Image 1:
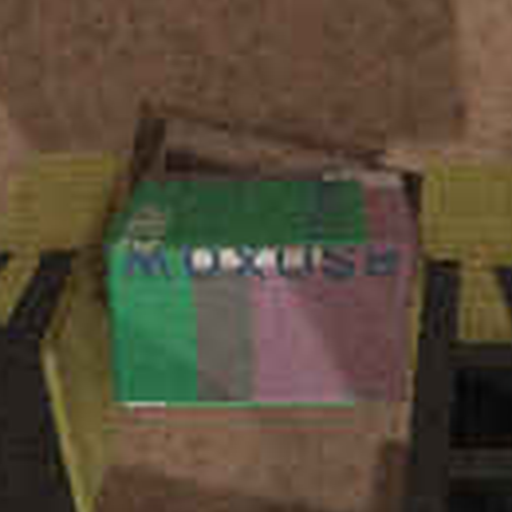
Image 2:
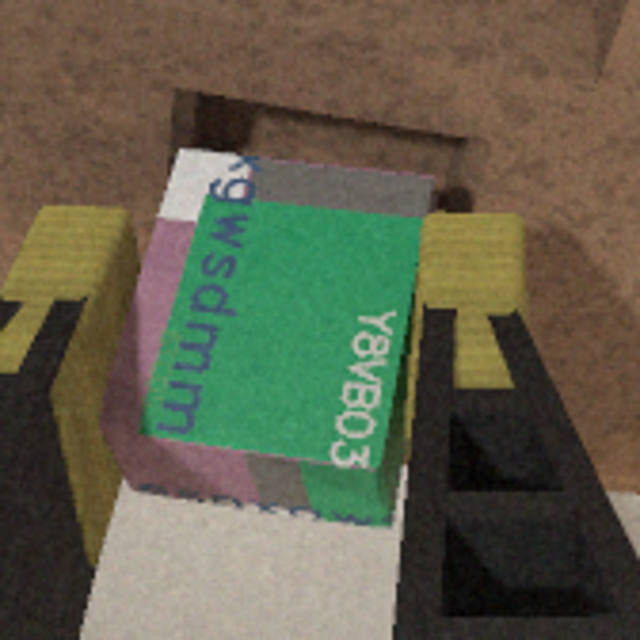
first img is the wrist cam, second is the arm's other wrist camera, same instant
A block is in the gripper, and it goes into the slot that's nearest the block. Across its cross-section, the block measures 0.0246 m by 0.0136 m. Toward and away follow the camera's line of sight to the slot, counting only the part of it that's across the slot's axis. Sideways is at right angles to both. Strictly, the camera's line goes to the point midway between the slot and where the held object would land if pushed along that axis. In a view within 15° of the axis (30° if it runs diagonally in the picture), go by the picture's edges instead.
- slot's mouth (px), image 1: (273,225)
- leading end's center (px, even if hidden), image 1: (274,239)
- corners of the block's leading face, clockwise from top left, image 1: (153,177), (393,175), (395,298), (158,300)
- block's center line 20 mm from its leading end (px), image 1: (267,291)
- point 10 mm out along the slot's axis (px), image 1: (261,252)
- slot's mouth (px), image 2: (321,179)
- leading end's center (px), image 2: (313,200)
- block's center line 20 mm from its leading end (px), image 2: (270,377)
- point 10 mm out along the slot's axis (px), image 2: (309,260)
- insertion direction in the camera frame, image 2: [0.03, -0.69, 0.72]
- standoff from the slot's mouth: 3.1 mm
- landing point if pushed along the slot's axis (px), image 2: (316,175)
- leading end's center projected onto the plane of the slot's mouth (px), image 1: (278,230)
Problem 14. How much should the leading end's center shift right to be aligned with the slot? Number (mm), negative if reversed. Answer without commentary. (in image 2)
0.5
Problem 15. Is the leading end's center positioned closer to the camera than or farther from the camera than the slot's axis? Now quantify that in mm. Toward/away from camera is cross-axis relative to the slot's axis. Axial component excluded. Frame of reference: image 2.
0.5 mm closer
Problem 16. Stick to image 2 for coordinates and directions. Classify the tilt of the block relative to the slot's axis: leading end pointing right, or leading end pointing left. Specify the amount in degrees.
4° right
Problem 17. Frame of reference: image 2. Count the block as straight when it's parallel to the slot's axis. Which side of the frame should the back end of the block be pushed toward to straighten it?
Right
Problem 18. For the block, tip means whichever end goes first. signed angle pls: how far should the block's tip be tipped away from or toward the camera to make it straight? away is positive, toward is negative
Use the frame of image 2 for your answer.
+4°
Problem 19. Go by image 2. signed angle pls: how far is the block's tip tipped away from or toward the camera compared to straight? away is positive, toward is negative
-4°
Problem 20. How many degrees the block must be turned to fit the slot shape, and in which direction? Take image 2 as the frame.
12° clockwise
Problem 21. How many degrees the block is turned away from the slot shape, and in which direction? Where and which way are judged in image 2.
12° counterclockwise
